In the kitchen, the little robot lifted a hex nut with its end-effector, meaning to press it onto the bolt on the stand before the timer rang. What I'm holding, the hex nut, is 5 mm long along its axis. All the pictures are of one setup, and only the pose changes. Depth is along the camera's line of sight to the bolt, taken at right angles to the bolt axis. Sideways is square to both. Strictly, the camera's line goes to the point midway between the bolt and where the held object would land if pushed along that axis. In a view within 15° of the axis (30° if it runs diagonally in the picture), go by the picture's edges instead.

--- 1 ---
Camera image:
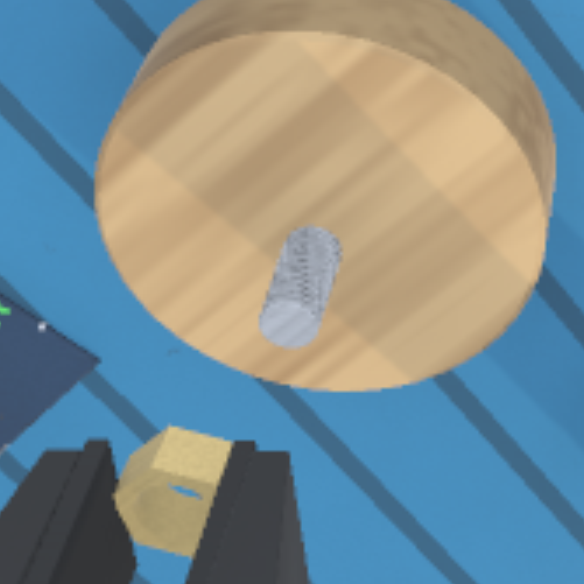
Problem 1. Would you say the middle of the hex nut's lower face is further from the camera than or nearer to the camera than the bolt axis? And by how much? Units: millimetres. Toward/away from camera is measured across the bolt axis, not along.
0.3 mm nearer
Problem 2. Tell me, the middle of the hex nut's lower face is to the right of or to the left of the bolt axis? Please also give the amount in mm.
3.7 mm left
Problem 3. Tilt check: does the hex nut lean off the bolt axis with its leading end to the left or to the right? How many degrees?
3° right
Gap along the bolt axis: 20.6 mm

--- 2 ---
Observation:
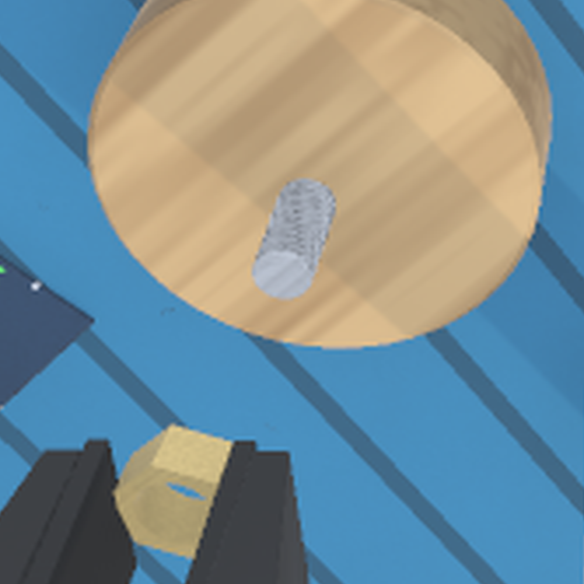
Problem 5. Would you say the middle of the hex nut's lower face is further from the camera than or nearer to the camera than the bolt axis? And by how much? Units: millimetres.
3.9 mm further
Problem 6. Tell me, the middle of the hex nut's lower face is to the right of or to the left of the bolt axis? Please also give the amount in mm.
1.5 mm left
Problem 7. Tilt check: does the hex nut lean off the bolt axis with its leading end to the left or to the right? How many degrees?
4° right
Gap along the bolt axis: 22.5 mm

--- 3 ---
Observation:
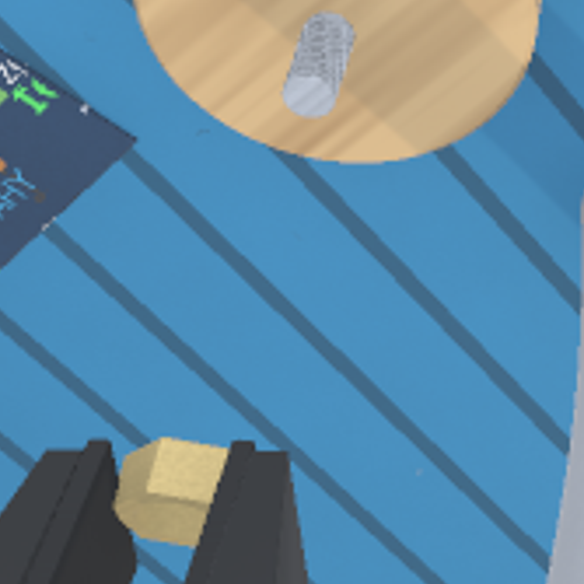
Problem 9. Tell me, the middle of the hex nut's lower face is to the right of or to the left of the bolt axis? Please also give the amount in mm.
0.0 mm
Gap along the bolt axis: 50.9 mm

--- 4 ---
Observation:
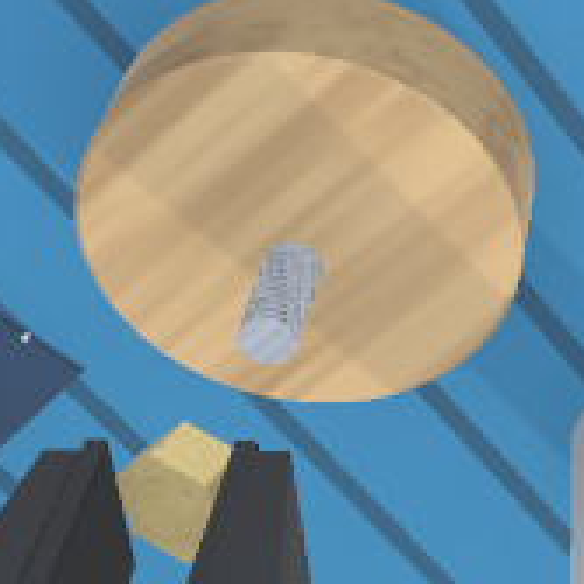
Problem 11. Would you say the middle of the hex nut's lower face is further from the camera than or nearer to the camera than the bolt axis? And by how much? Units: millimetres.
4.0 mm nearer
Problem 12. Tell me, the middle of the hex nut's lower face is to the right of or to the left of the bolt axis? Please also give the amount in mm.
1.5 mm left
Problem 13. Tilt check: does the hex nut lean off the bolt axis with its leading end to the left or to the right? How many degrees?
21° right
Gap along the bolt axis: 21.3 mm

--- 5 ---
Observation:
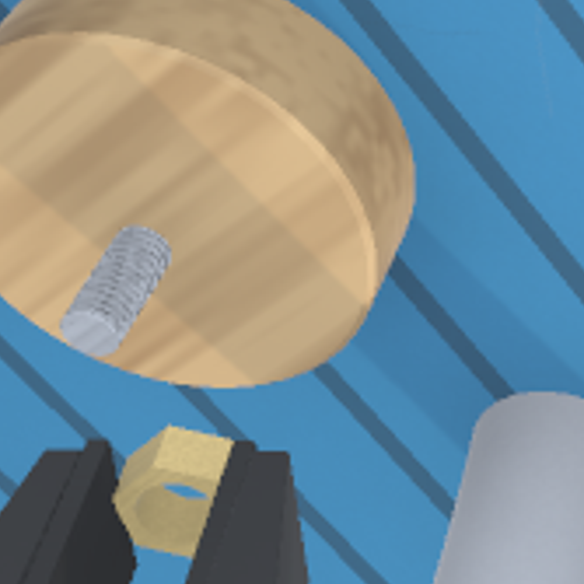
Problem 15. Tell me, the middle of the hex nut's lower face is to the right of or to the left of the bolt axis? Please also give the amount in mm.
13.9 mm right
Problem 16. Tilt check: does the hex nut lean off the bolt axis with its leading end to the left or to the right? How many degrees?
5° left
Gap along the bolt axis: 13.2 mm

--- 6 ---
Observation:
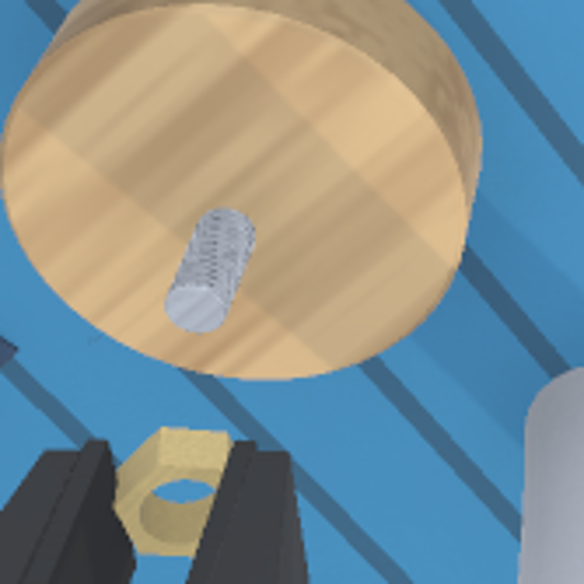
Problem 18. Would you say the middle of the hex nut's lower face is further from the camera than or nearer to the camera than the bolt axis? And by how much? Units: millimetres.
2.2 mm further
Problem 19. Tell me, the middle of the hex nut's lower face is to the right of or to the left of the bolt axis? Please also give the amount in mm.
4.2 mm right
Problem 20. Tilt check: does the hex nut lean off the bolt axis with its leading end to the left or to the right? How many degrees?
11° left
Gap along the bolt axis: 16.8 mm

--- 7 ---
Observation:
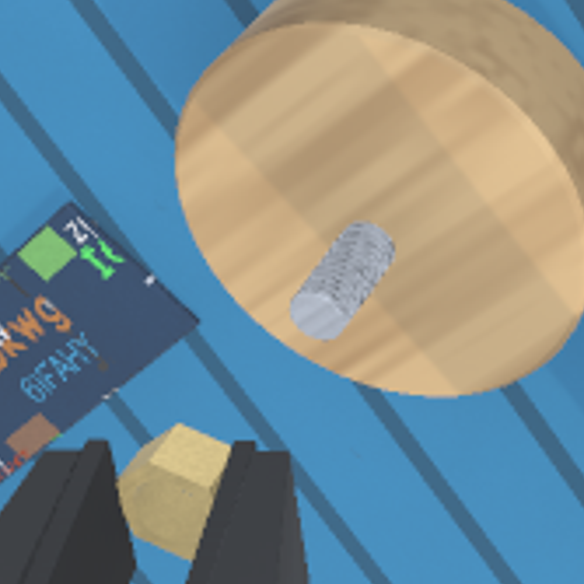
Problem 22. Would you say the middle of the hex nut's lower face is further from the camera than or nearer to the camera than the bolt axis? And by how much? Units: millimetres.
0.3 mm nearer
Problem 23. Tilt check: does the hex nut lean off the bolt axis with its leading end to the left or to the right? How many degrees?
0°
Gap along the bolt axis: 21.9 mm

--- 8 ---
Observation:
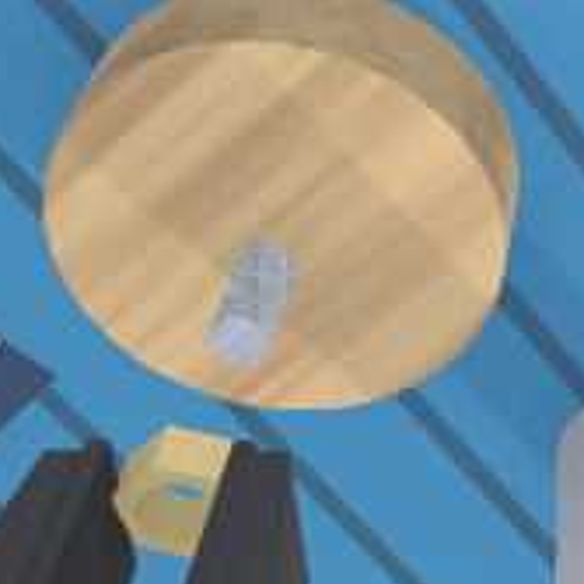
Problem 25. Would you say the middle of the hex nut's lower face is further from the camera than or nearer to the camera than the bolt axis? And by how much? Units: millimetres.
0.0 mm
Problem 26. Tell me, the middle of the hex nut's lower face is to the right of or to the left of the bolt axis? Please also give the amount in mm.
0.0 mm
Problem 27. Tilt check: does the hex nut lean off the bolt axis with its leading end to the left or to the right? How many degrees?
0°
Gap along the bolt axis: 16.1 mm
